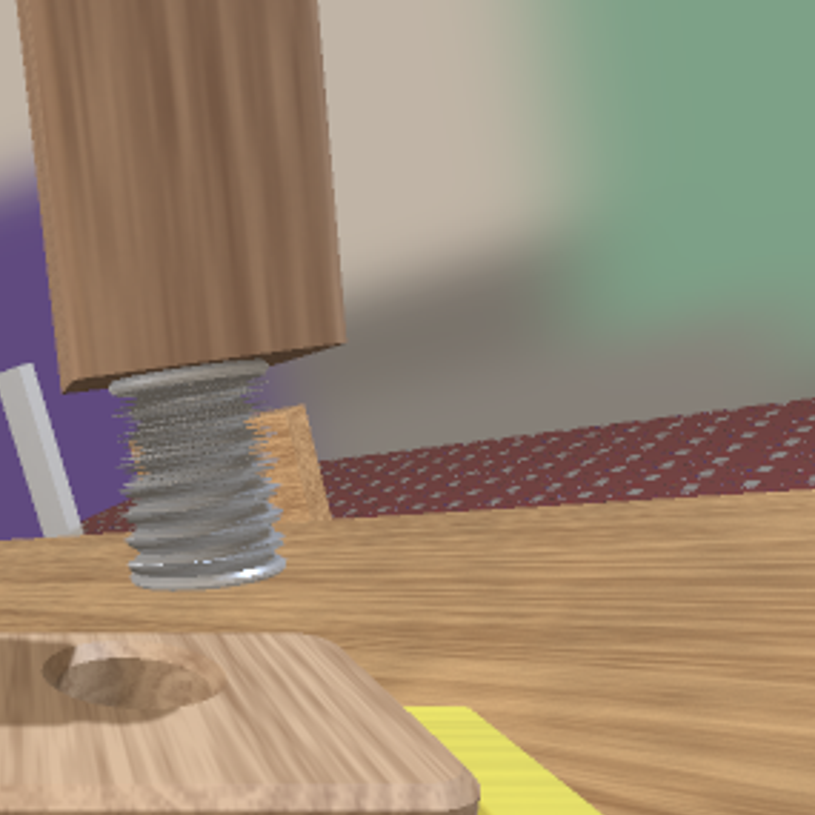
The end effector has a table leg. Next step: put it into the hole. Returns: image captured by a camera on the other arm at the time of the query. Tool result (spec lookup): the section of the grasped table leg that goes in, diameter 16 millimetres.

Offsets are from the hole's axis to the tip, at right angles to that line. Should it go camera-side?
No.
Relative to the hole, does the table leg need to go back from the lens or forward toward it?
Back from the lens, 6 mm.
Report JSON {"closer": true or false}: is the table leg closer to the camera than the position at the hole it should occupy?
{"closer": true}
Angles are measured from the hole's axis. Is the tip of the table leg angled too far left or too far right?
Too far right
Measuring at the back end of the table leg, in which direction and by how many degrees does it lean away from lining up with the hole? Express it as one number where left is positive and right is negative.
+8.7°
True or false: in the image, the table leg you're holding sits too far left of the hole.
False
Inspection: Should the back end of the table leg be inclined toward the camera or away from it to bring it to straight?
The back end should be inclined 5.0° toward the camera.
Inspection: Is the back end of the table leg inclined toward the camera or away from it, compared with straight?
The back end is inclined 5.0° away from the camera.
